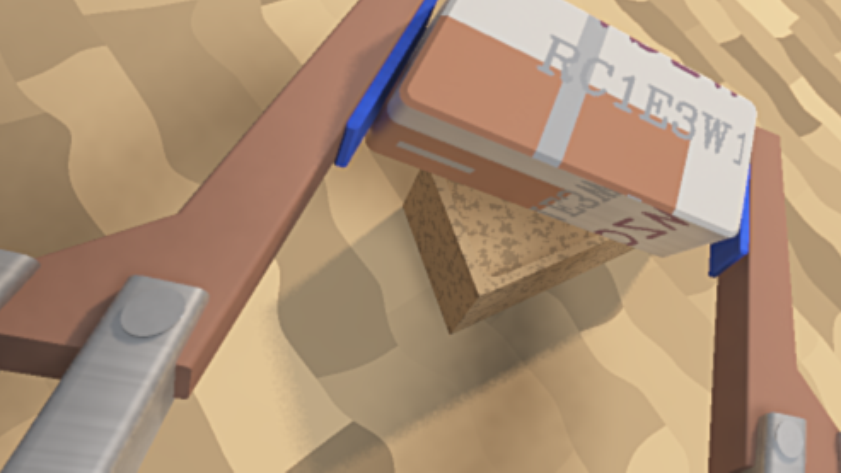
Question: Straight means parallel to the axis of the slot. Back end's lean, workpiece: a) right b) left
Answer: a
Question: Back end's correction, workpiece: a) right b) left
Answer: b
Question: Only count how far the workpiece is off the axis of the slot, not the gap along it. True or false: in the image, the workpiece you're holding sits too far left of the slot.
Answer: True
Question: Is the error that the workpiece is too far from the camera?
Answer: No
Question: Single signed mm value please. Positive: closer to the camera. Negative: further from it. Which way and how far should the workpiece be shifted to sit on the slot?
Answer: -24.7
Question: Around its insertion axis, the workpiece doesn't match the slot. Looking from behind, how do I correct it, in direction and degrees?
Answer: Counter-clockwise by 39°
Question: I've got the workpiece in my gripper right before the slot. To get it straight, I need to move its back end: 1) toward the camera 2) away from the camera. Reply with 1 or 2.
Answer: 2
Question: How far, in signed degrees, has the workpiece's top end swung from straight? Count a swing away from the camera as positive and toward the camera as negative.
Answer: -10°
